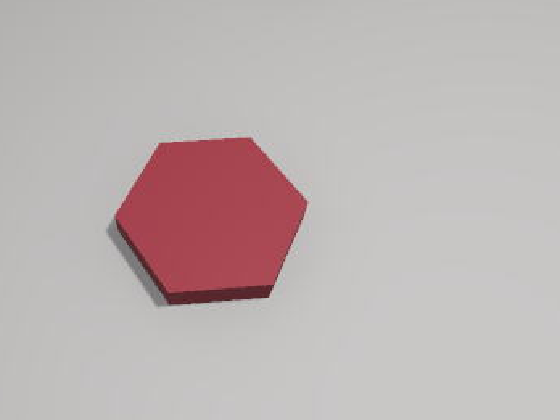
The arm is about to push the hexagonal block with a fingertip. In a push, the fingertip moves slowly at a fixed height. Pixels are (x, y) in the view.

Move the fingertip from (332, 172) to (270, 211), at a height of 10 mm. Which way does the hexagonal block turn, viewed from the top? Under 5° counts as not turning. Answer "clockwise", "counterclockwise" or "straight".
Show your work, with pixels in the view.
In the view, it goes mostly left.
The center of mass is at (212, 216).
The push's line passes below the center of mass.
Pushing left, below the center of mass, turns it clockwise.
Answer: clockwise
